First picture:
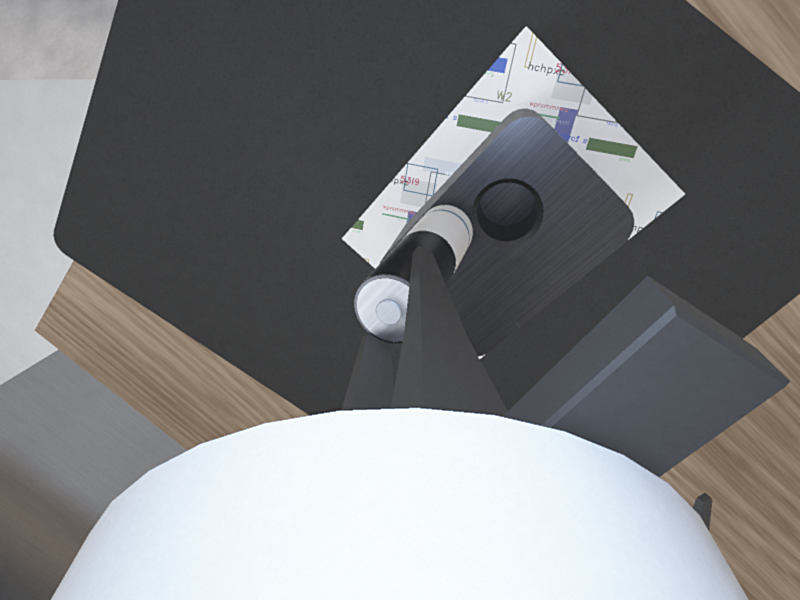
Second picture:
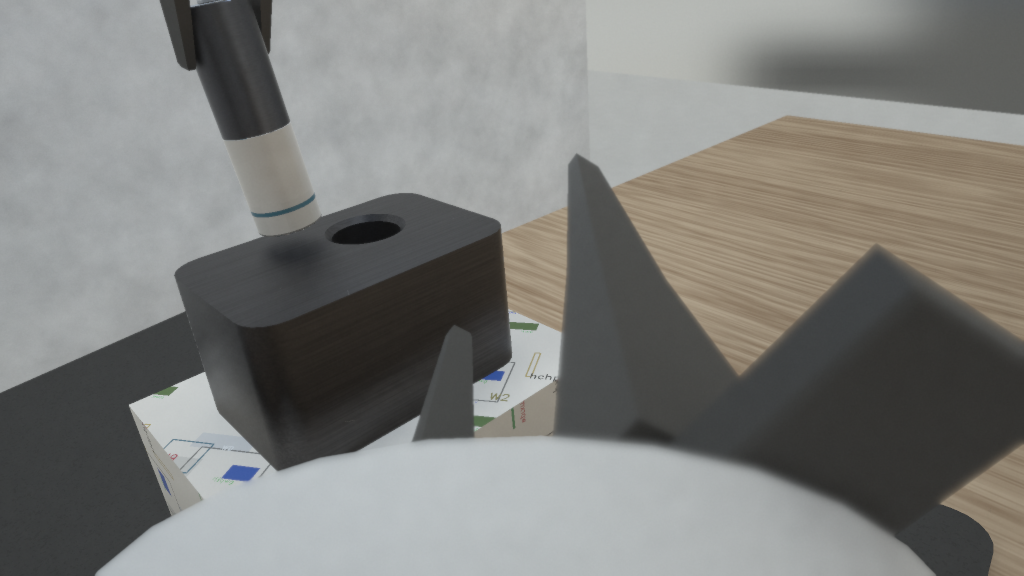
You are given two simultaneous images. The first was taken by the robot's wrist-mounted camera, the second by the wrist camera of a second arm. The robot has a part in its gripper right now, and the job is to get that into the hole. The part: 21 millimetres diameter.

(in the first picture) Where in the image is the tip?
(446, 230)
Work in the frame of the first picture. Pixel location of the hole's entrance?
(507, 214)
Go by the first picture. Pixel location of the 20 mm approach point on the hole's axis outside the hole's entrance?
(507, 228)
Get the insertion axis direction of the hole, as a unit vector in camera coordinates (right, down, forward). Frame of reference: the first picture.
[0.20, -0.41, 0.89]
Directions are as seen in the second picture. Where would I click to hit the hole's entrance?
(365, 228)
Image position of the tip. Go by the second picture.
(290, 223)
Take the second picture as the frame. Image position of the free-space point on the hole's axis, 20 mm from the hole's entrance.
(355, 171)
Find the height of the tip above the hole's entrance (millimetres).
5.1 mm
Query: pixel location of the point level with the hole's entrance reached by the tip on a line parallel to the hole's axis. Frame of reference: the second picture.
(294, 238)
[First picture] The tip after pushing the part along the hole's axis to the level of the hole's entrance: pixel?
(447, 227)
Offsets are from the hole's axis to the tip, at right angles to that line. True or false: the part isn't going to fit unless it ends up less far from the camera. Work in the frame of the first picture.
True
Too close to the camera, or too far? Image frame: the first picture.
Too far.
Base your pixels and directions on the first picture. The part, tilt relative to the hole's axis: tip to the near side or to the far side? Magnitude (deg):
near side, 3 degrees
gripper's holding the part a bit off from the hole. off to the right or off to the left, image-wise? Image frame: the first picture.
to the left
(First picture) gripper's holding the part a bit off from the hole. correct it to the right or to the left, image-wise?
to the right
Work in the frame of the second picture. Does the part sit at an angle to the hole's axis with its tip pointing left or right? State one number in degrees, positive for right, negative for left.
6
